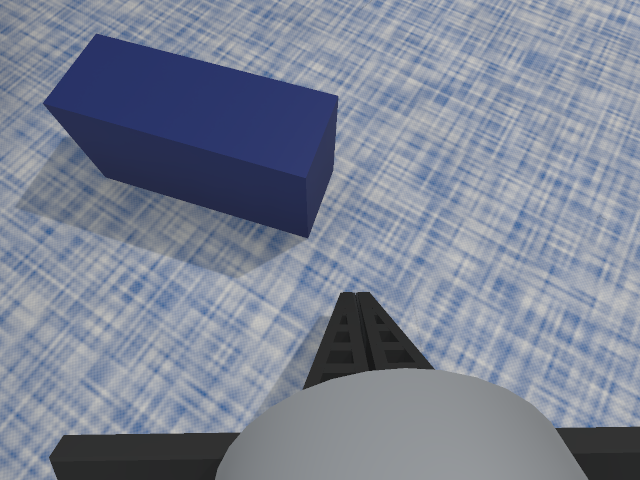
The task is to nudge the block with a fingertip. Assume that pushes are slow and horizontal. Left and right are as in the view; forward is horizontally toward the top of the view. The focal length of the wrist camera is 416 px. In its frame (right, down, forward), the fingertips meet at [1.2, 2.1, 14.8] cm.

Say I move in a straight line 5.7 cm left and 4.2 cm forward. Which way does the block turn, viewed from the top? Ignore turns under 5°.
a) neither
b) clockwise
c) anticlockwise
a
